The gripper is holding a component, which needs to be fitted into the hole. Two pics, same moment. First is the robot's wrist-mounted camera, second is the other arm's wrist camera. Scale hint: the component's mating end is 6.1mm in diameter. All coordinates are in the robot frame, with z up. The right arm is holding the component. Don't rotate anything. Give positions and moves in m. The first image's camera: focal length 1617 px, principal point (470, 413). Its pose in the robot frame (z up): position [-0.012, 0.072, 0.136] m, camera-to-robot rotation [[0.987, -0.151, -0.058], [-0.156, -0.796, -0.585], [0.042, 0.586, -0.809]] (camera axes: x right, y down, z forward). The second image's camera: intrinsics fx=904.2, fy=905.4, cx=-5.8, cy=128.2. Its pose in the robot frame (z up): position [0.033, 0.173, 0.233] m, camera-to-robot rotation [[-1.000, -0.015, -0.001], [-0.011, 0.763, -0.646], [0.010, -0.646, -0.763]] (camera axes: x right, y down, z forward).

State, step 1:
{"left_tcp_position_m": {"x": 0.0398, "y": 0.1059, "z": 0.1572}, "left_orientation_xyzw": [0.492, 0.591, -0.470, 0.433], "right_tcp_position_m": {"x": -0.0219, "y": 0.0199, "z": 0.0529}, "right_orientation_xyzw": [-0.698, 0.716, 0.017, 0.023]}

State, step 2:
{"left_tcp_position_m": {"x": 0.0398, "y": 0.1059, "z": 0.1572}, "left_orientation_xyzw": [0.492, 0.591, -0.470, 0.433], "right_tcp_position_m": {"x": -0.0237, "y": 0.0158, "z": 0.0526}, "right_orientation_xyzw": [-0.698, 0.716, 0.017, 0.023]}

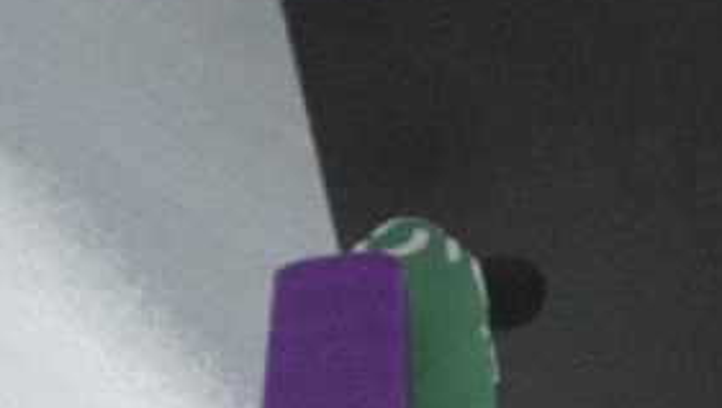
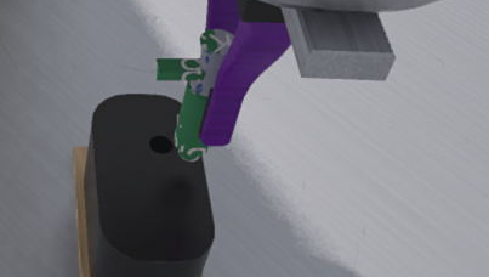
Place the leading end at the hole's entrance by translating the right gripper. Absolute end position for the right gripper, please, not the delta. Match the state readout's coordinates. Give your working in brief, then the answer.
Now at {"x": -0.0237, "y": 0.0158, "z": 0.0526}
Move by {"x": 0.0057, "y": -0.0090, "z": -0.0072}
x: -0.0237 + 0.0057 = -0.0180
y: 0.0158 - 0.0090 = 0.0068
z: 0.0526 - 0.0072 = 0.0454
Final answer: {"x": -0.0180, "y": 0.0068, "z": 0.0454}

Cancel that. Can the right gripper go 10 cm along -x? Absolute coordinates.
{"x": -0.1237, "y": 0.0158, "z": 0.0526}
